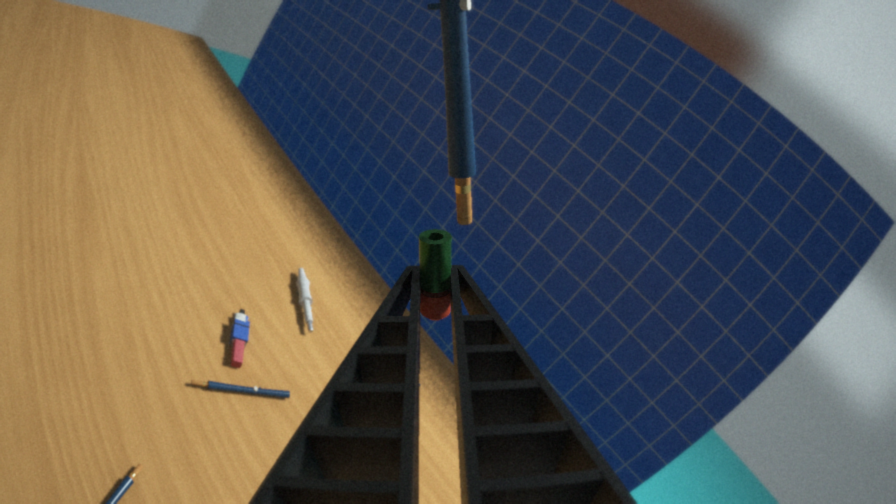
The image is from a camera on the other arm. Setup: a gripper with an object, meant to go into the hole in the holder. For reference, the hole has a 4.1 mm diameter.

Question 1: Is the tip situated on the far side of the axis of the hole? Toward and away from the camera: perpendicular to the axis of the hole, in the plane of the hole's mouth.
yes
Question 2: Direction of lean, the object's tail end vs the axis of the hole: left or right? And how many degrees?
left, 4 degrees
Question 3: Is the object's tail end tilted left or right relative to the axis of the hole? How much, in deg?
left, 4 degrees
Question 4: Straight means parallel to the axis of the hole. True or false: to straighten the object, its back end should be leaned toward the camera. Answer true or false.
false
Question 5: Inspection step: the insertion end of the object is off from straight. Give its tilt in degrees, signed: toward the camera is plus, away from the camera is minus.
-4°
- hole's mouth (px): (435, 236)
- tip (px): (464, 221)
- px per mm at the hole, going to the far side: 1.9
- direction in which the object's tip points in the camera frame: [0.06, 0.83, 0.55]
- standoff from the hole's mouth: 0.0035 m
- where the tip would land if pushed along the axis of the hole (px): (464, 234)
